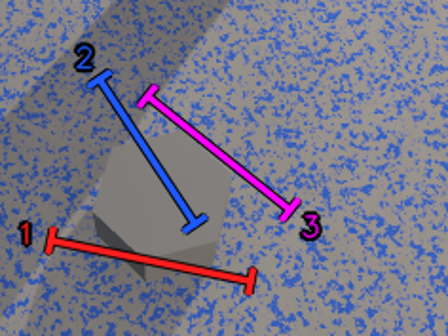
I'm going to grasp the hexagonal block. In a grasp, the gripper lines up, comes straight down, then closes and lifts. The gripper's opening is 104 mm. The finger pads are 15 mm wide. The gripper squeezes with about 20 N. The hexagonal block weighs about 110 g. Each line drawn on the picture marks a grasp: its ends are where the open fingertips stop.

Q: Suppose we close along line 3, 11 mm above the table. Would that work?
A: No
